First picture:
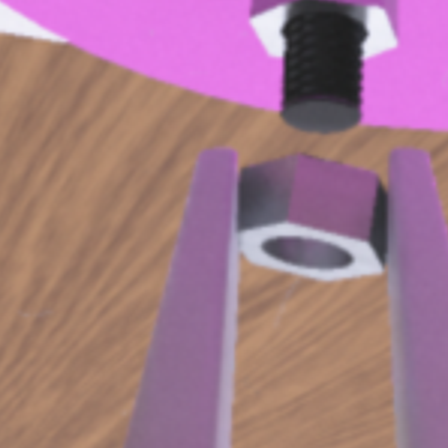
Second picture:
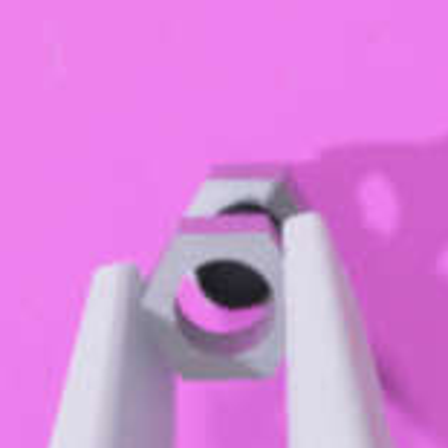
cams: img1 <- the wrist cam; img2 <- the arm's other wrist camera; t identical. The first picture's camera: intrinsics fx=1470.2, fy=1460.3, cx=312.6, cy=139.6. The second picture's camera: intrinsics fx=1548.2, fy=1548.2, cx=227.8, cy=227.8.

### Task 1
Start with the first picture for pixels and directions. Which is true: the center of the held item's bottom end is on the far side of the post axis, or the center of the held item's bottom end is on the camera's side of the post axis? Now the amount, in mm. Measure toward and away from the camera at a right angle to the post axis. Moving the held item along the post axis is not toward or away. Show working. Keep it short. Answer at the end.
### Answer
The first picture: leading end at (318, 184), post at (321, 118)
The second picture: leading end at (224, 285), post at (235, 272)
Let g be the gap along the axis, d the offset away from the first picture's camera, and s the offset to the right in the first picture
s ≈ 0.0 mm
In the first picture it looks 6.1 mm out along the axis: 0.91 g + 0.42 d = 6.1
In the second picture it looks 1.4 mm out along the axis: 0.32 g - 0.78 d + 0.54 s = 1.4
Solving: g = 6.3 mm, d = 0.8 mm
Final answer: far side, 0.8 mm

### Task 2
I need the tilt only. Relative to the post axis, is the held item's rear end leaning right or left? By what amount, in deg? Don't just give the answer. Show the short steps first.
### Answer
Leading end at (318, 184)
10 mm back along its center line: (301, 286)
If it were straight, that would be at (314, 287)
The difference has a component of 13.0 px left
At about 11.22 px/mm, that's 13.0 / 11.22 = 1.2 mm
Its rear end leans asin(1.2 / 10) = 7° that way, so its leading end points right
Final answer: left, 7°

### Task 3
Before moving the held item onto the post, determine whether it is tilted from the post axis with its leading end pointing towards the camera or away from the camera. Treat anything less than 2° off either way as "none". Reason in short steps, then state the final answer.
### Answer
If it were straight, the held item would be seen about 68° from end-on
It's seen about 68° from end-on
Its rear end leans 68 - 68 = 0°
Final answer: none

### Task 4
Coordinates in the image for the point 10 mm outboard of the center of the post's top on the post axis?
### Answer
(317, 218)

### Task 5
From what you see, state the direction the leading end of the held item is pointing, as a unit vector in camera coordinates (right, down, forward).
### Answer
[0.15, -0.91, 0.40]

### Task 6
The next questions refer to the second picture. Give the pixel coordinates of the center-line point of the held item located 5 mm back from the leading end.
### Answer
(224, 301)

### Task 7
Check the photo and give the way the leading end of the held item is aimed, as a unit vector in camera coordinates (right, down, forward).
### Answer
[0.00, -0.24, 0.97]

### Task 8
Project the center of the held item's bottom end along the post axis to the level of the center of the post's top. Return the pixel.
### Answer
(232, 264)

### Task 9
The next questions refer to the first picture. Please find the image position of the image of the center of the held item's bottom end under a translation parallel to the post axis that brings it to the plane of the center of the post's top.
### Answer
(321, 121)

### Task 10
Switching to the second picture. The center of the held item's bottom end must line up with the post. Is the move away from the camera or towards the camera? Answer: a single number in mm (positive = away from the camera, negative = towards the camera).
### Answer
0.7
